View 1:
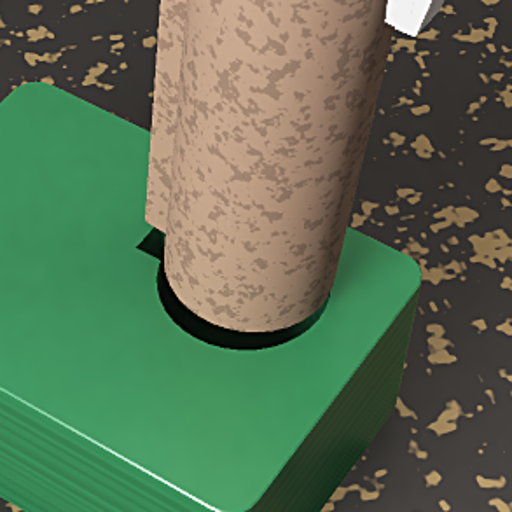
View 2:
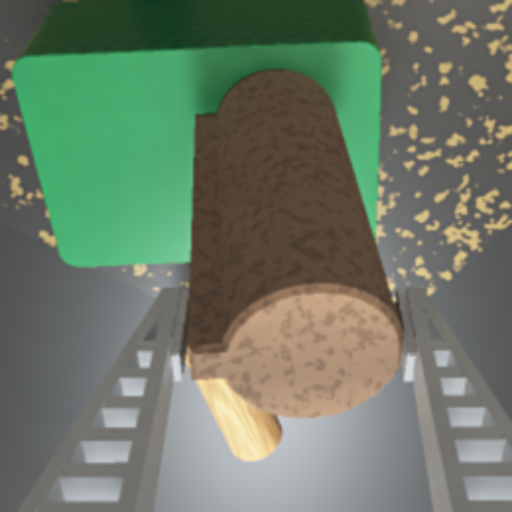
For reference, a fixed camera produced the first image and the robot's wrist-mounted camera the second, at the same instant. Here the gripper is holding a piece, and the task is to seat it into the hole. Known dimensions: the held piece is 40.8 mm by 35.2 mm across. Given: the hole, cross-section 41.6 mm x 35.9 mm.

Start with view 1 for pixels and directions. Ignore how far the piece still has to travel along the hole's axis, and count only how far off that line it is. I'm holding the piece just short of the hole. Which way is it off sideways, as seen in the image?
Right.
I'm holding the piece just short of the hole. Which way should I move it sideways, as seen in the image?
Left.
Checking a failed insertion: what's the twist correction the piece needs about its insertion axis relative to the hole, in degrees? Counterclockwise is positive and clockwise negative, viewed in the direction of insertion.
2.0°
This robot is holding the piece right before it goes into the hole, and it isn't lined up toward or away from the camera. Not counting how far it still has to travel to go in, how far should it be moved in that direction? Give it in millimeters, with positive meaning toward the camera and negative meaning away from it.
+1.7 mm
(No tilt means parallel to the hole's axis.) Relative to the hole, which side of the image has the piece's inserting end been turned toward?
Left
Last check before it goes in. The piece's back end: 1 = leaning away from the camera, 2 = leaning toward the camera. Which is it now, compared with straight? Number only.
2
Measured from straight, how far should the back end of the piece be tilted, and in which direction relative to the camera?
1.8°, away from the camera
